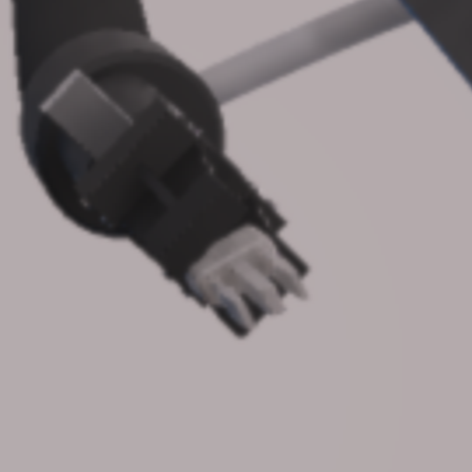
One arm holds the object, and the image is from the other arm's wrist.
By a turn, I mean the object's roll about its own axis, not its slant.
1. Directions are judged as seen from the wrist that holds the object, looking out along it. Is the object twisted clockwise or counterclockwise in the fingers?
Counterclockwise
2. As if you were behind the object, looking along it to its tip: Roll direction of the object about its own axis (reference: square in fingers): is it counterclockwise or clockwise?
Counterclockwise
